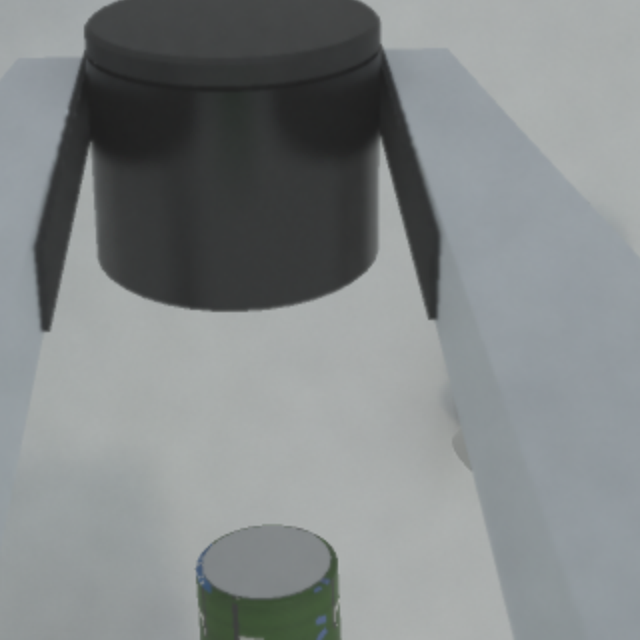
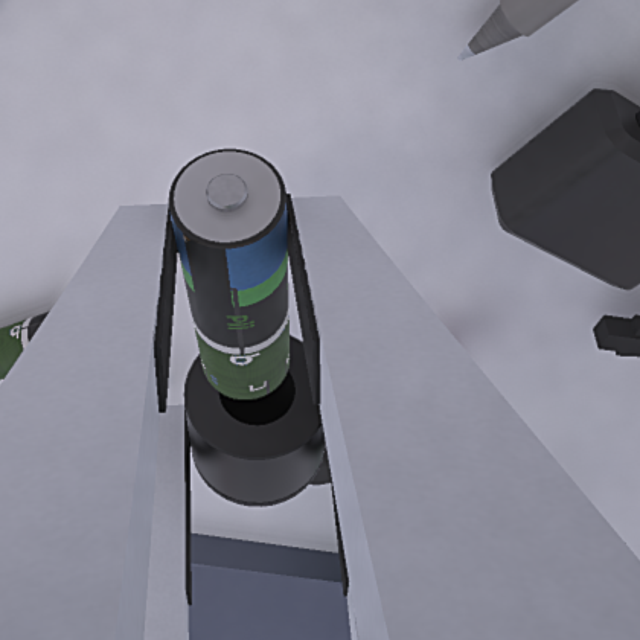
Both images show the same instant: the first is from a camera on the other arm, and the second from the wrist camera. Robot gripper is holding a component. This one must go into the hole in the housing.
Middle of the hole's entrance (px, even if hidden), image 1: [238, 247]
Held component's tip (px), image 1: [266, 560]
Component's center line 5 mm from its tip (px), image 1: [269, 605]
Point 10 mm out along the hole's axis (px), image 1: [240, 337]
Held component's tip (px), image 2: [245, 358]
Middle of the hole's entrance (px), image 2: [257, 390]
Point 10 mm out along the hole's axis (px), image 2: [256, 364]
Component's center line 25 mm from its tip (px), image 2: [238, 289]
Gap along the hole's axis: 29.8 mm
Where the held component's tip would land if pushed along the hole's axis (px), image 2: [248, 436]
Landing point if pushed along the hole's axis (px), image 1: [261, 290]

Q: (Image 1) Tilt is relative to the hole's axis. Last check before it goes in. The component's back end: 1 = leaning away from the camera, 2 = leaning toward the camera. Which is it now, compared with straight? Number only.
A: 2

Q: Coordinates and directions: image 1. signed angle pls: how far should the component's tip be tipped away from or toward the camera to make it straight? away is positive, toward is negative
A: -6°

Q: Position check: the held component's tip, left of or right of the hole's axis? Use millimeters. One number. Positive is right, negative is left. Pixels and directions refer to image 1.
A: 2.2

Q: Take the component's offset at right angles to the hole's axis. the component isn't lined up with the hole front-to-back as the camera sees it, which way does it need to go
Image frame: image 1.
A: back, away from the camera

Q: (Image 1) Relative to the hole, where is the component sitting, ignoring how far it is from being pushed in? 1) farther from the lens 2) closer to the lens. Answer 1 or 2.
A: 2

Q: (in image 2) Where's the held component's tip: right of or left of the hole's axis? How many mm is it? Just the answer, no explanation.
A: 1.8 mm left

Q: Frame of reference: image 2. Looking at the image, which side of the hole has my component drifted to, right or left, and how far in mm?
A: Left, 1.8 mm
